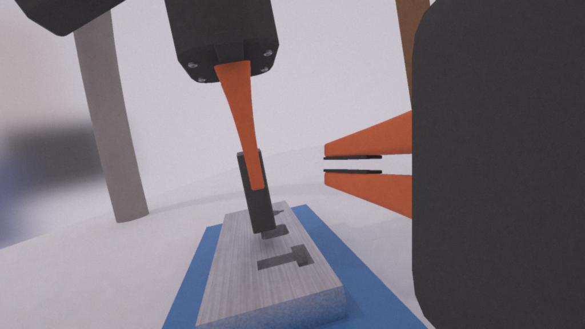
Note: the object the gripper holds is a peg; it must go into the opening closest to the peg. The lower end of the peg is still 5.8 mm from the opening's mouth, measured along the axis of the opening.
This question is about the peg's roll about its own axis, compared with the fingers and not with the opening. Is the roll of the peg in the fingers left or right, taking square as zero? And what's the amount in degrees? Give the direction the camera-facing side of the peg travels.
0°
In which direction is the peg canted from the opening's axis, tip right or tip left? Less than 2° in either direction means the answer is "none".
none
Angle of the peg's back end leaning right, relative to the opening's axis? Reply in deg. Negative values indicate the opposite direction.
0
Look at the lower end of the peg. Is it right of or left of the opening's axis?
Left
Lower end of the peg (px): (263, 225)
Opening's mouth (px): (274, 231)
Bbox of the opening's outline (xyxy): [260, 223, 290, 240]
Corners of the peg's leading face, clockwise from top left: (252, 222), (273, 218), (276, 228), (253, 234)
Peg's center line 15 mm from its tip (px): (259, 204)
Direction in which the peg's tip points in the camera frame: [0.18, 0.97, 0.17]
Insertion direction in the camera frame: [0.19, 0.98, 0.11]
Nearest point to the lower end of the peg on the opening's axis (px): (272, 223)
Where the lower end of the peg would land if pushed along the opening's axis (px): (265, 234)
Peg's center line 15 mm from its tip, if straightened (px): (259, 203)
